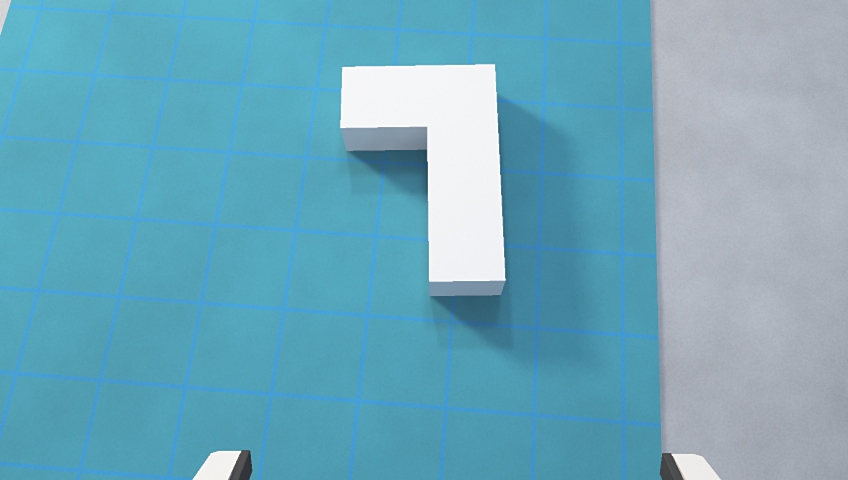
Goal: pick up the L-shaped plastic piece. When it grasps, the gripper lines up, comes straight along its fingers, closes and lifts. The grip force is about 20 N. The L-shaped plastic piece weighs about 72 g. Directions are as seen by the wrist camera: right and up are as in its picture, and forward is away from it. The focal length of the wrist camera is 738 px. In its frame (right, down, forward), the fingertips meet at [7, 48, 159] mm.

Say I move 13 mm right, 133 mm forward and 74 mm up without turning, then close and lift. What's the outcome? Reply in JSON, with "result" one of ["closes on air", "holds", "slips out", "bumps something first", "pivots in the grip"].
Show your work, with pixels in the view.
Open fingertips: [363, 174] and [586, 174]
Their height above the table: 24 mm
Way in: clear.
Between the pads: nothing. They close 1 mm short of it.
Answer: {"result": "closes on air"}

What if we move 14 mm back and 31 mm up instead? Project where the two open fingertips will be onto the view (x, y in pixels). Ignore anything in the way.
[235, 322] and [683, 324]

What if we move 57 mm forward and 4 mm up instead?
[296, 390] and [598, 391]

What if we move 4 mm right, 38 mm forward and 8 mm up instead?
[300, 386] and [629, 388]

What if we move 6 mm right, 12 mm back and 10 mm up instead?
[268, 425] and [709, 428]

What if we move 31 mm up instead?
[251, 315] and [660, 316]

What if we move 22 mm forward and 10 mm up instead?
[273, 393] and [630, 395]
